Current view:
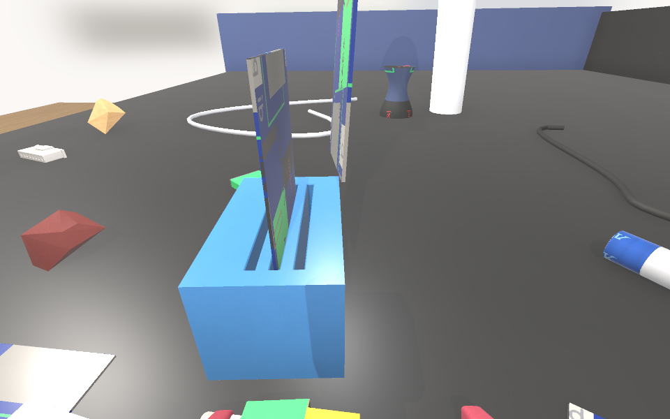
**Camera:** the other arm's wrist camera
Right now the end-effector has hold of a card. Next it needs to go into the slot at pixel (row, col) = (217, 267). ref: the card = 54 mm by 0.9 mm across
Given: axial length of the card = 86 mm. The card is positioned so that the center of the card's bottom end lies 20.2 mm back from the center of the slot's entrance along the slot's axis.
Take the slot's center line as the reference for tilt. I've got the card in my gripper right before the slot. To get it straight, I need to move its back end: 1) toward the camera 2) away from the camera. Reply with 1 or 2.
1
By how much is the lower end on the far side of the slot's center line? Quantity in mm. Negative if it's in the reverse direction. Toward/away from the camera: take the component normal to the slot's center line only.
-3.9
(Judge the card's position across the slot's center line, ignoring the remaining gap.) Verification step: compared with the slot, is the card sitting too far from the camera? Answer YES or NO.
NO
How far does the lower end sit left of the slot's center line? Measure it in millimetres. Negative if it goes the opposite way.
-23.5
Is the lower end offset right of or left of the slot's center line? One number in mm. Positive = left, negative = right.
-23.5
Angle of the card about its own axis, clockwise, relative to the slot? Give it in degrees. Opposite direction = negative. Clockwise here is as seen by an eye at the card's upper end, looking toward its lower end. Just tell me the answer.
-3
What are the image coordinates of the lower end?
(335, 162)
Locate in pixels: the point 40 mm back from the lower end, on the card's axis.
(344, 18)
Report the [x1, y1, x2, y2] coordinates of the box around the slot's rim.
[244, 184, 282, 269]
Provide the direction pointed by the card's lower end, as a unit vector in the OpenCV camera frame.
[-0.06, 0.95, 0.31]
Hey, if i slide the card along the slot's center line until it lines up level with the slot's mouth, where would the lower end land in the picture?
(336, 218)
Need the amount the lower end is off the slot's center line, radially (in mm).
23.8 mm
